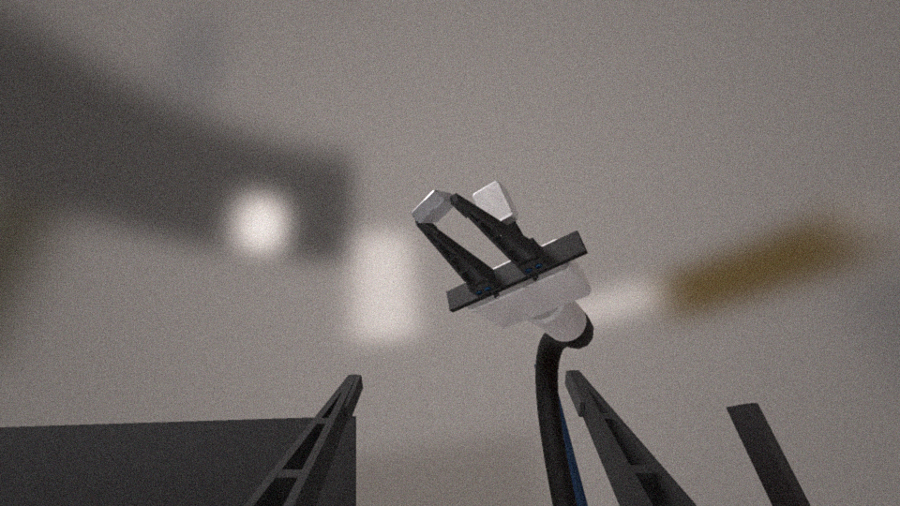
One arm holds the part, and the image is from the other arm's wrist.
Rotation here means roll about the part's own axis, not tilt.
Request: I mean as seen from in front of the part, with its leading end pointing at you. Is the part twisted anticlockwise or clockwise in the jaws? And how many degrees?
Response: 14° anticlockwise
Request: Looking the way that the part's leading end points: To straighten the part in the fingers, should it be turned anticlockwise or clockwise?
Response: Anticlockwise
